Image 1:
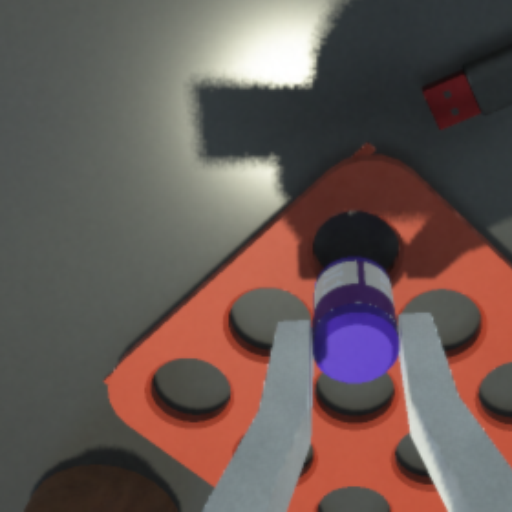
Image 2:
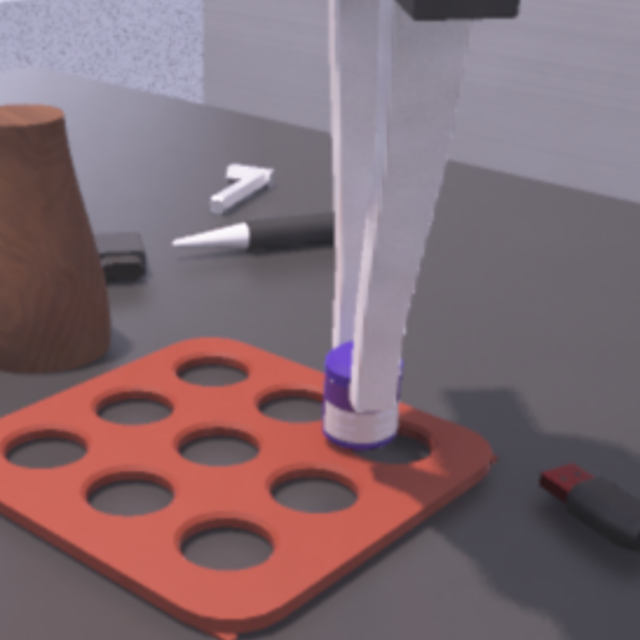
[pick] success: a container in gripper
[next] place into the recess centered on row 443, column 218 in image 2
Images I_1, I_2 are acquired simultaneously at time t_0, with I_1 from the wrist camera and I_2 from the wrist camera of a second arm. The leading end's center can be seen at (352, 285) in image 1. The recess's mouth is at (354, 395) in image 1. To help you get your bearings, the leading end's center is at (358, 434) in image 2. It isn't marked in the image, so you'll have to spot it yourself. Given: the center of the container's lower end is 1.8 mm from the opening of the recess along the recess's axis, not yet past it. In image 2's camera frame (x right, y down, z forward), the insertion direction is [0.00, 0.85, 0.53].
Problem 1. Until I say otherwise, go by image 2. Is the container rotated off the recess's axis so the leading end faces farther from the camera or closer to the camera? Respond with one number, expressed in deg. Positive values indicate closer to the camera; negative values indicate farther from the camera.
-3

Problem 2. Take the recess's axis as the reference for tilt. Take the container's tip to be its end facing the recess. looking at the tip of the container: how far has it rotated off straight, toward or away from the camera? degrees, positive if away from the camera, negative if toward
+3°

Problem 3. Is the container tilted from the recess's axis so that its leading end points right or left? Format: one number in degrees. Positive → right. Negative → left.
1

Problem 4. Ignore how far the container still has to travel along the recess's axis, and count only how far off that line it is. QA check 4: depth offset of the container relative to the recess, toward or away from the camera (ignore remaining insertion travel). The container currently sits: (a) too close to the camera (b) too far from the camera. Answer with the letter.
b

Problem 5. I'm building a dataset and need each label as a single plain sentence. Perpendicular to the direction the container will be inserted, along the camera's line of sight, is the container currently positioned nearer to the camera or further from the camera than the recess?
It is positioned further from the camera.
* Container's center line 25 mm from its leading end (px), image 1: (356, 349)
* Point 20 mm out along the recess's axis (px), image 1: (353, 452)
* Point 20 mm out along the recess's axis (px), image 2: (219, 382)
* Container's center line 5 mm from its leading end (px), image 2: (359, 420)
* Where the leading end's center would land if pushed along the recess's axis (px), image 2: (358, 439)
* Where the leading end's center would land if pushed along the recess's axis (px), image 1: (352, 281)

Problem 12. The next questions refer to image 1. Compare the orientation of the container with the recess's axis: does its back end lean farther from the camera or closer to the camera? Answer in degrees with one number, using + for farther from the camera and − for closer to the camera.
1
